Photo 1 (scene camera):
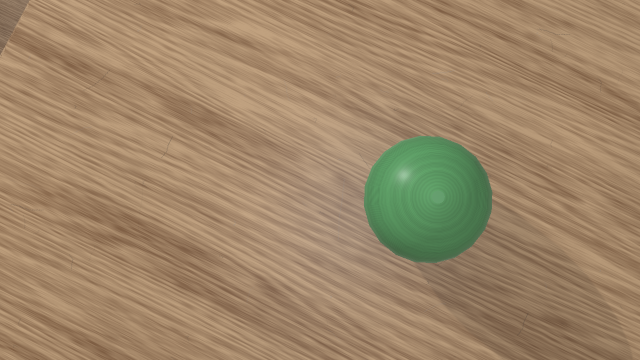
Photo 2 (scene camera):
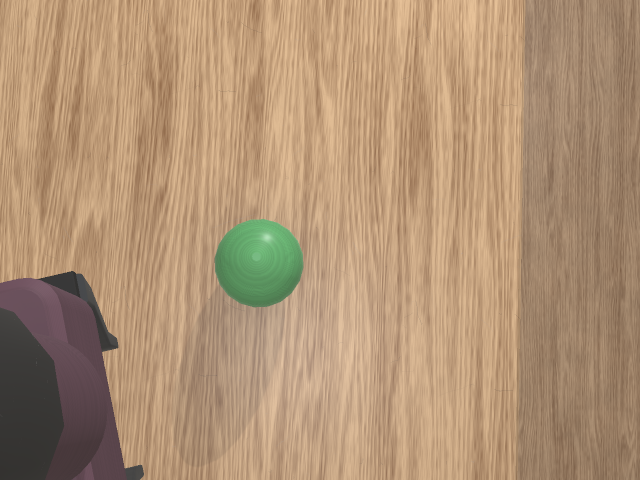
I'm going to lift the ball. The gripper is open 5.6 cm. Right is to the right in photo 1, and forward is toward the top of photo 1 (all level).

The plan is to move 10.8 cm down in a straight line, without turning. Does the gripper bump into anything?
No
